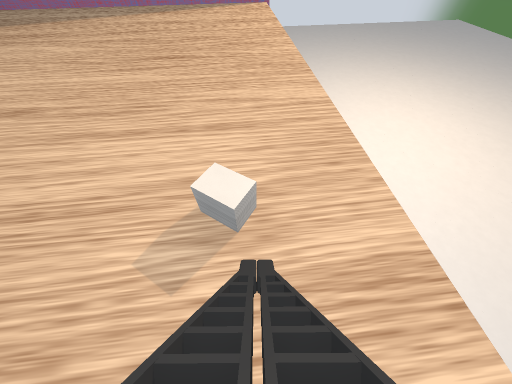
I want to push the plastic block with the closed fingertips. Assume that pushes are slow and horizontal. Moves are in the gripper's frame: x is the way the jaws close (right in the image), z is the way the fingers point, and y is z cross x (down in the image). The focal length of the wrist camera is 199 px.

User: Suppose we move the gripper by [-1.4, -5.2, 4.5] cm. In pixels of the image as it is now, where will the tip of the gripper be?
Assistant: [240, 185]

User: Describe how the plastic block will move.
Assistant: It slides, and turns counterclockwise by about 30° (seen from above).
